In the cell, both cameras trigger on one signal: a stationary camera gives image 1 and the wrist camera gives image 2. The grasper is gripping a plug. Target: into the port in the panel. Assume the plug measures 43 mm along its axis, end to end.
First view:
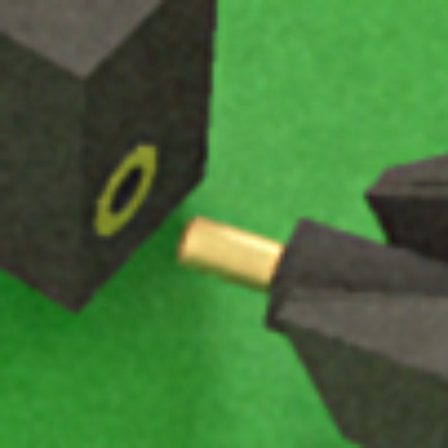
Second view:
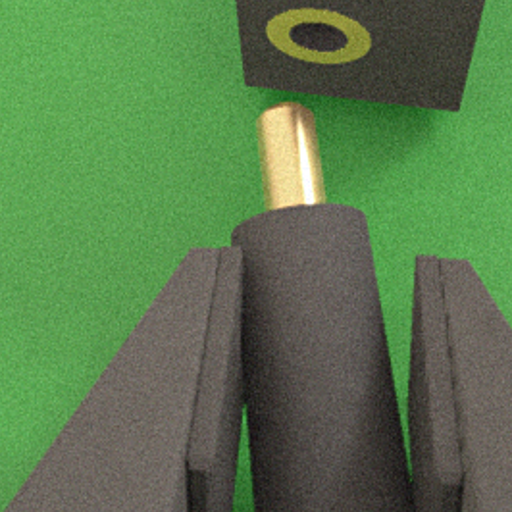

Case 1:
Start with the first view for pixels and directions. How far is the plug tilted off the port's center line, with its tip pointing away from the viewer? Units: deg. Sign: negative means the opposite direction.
-10
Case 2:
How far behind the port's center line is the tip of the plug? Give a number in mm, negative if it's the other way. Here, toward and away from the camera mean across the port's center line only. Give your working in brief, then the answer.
The first view: tip at (183, 238), port at (125, 190)
The second view: tip at (283, 111), port at (318, 36)
Let g be the gap along the axis, d the offset away from the first view's camera, and s the offset downward in the first view
s ≈ 1.3 mm
In the first view it looks 7.5 mm out along the axis: 0.94 g + 0.35 d = 7.5
In the second view it looks -2.3 mm across the axis (right is positive): 0.61 d - 0.79 s = -2.3
Solving: g = 8.8 mm, d = -2.1 mm
Answer: -2.1
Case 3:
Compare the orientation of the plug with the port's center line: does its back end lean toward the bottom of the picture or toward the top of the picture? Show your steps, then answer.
Tip at (183, 238)
10 mm back along its center line: (275, 269)
If it were straight, that would be at (263, 286)
The difference has a component of 20.0 px toward the top of the picture
At about 9.85 px/mm, that's 20.0 / 9.85 = 2.0 mm
Its back end leans asin(2.0 / 10) = 12° that way, so its tip points toward the bottom of the picture
Answer: Up
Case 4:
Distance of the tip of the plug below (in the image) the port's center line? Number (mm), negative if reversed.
1.3
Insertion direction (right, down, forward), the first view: [-0.78, -0.45, 0.43]
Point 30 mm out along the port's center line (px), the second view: (273, 360)
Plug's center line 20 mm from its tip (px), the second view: (313, 339)
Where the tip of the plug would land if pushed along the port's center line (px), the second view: (296, 29)
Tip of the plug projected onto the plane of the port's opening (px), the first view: (113, 198)
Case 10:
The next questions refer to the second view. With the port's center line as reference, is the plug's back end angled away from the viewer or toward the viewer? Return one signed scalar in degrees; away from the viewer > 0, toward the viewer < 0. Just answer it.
0
